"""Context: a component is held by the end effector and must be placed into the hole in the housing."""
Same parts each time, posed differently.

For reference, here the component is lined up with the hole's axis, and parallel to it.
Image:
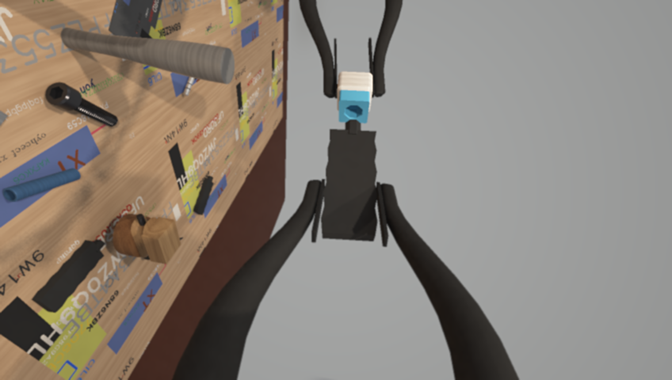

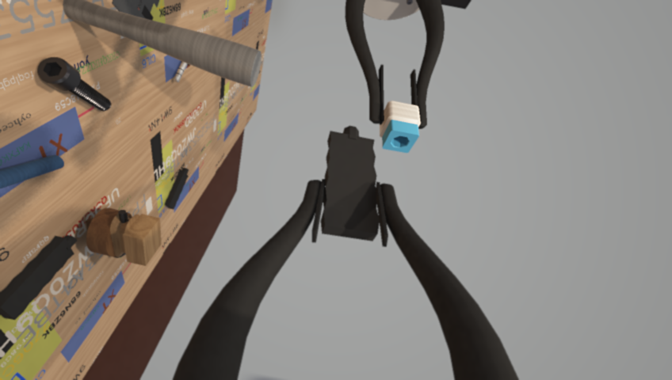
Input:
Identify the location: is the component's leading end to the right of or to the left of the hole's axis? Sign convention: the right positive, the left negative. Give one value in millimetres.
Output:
-28.4
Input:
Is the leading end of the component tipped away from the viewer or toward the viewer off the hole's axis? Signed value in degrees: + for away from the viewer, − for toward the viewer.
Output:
+7
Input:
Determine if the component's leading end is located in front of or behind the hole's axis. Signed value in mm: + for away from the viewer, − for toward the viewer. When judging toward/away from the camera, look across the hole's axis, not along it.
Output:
-11.5
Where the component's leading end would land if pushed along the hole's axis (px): (350, 130)

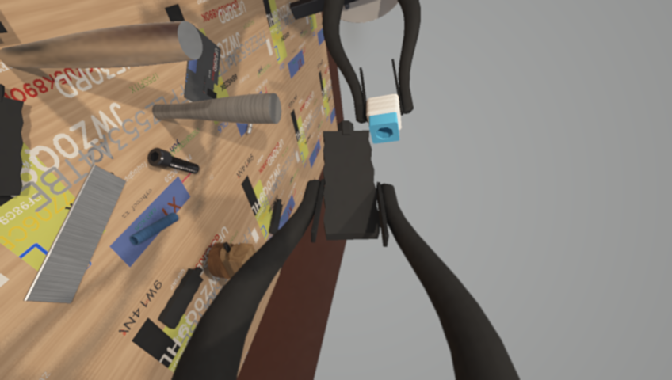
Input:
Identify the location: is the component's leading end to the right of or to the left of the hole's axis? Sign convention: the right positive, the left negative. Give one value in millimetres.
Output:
-23.0
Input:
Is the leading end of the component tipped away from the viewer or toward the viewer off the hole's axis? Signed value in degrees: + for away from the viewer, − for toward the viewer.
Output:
+1
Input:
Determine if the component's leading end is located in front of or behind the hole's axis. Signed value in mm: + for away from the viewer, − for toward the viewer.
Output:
-16.7
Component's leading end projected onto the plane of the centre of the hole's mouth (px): (346, 114)

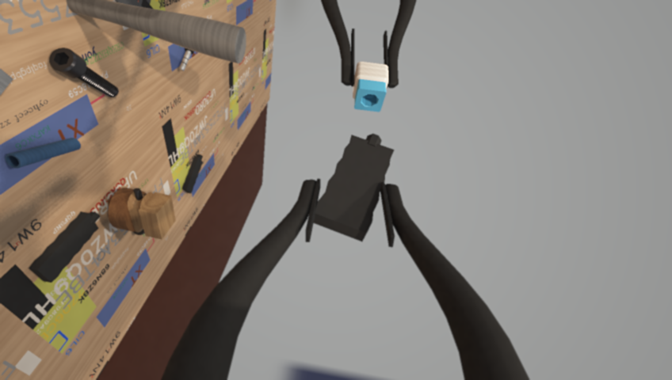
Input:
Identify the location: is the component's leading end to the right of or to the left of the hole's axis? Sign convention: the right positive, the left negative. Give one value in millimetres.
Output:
+2.7
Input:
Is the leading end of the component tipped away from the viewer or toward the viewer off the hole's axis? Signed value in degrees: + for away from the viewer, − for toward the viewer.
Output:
+17
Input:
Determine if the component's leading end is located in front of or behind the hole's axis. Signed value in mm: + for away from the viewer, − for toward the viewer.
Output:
+2.8
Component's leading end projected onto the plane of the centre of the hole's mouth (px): (374, 104)

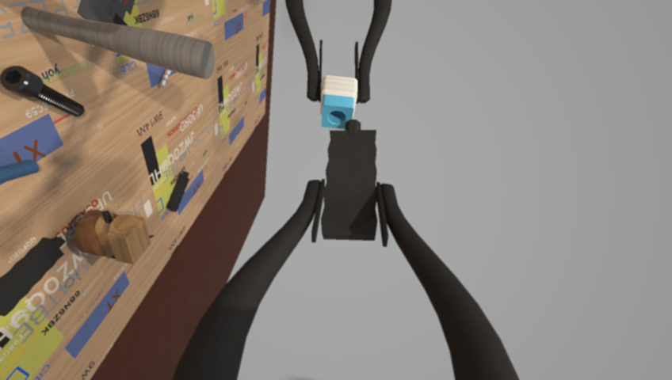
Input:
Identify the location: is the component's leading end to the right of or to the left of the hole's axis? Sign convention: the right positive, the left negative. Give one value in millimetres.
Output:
+9.4
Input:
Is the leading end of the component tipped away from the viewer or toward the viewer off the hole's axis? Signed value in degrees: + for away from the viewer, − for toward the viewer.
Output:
0
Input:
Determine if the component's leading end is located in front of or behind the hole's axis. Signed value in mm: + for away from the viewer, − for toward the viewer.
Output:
+1.7
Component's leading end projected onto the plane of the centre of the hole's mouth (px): (353, 121)

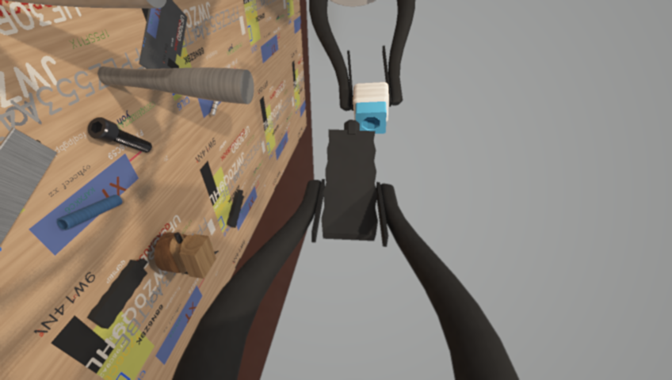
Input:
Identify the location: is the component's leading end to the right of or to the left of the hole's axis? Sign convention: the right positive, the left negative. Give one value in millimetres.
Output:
-10.8
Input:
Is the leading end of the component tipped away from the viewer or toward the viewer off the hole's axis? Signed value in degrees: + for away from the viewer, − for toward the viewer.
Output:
0
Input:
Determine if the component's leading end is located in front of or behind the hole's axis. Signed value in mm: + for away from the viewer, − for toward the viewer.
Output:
-2.1
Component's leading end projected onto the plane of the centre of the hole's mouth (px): (352, 121)
